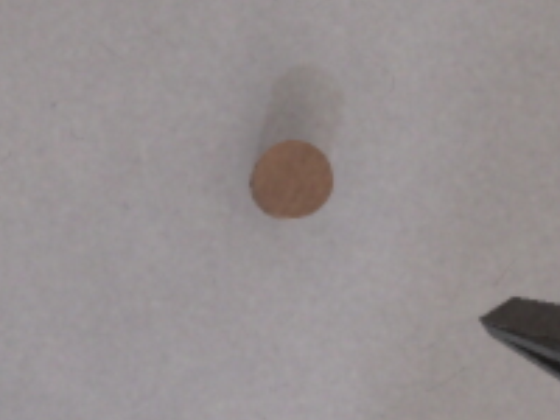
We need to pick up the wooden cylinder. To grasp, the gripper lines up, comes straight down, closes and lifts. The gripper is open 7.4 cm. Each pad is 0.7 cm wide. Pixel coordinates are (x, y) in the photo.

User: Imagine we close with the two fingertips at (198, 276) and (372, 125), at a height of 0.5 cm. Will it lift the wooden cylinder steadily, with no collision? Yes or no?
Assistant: Yes
